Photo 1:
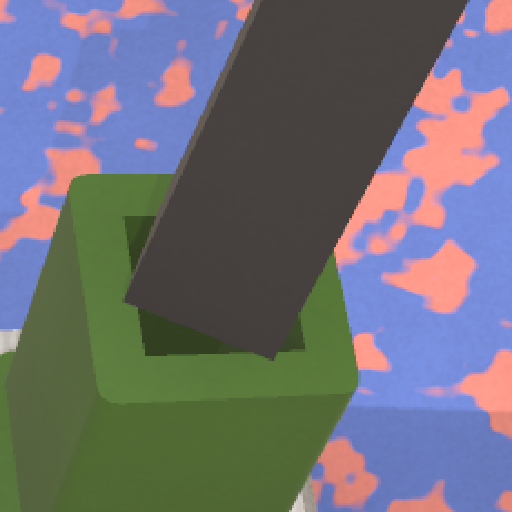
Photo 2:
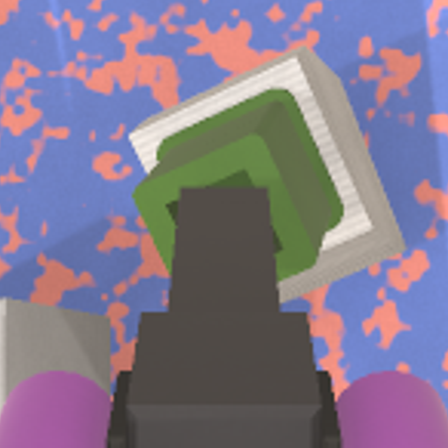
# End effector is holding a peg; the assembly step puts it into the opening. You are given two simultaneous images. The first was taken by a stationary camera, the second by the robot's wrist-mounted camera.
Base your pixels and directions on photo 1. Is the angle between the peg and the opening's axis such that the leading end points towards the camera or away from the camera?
Towards
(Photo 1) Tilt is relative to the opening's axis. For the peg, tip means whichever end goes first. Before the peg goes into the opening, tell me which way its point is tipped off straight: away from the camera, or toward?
Toward
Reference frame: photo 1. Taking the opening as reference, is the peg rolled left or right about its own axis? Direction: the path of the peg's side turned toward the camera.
Left
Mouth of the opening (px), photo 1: (214, 283)
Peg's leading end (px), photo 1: (218, 274)
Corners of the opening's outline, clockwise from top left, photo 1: (123, 216), (279, 214), (305, 350), (145, 356)
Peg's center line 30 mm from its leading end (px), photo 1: (336, 39)
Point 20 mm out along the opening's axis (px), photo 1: (271, 151)
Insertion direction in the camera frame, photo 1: [-0.36, 0.57, 0.74]
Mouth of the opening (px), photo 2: (224, 227)
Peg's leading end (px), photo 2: (223, 229)
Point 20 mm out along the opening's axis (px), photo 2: (206, 258)
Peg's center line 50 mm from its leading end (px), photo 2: (223, 339)
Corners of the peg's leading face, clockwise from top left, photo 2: (180, 186), (267, 186), (267, 271), (180, 271)
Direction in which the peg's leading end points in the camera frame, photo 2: [0.00, -0.36, 0.93]
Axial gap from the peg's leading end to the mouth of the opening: 1.3 mm
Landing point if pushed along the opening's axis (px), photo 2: (225, 227)
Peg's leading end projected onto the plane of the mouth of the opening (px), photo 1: (215, 282)
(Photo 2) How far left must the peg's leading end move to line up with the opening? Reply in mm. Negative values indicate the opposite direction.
+0.1
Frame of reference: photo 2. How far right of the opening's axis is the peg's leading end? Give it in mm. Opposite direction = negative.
+0.1
